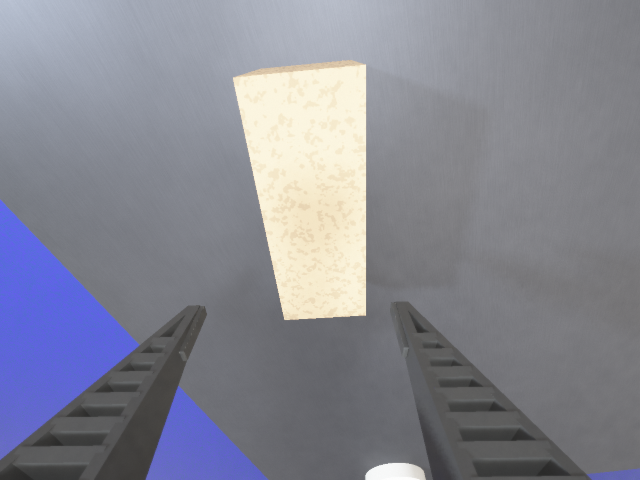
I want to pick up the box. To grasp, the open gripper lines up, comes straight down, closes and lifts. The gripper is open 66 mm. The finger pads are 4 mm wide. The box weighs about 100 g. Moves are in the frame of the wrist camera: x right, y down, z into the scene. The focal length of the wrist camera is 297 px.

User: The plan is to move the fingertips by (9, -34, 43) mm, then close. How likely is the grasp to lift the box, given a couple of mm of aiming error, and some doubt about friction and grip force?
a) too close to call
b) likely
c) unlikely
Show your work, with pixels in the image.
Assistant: Open fingertips: (256, 223) and (386, 220)
Their height above the table: 59 mm
Way in: clear.
The fingers overlap it by 3 mm from their tips.
Width at the pads: 50 mm
Once gripped, the pads press on it head-on.
Weight: about 100 g
Center of mass: (315, 197), 1 mm horizontally from the middle of where it's gripped
The pads can hold that.
Answer: b

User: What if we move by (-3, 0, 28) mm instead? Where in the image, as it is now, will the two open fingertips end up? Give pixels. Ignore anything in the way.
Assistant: (223, 295) and (369, 292)

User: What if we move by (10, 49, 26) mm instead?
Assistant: (250, 406) and (398, 404)

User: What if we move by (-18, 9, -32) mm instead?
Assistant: (84, 376) and (346, 372)

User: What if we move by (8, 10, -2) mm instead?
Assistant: (227, 338) and (414, 335)
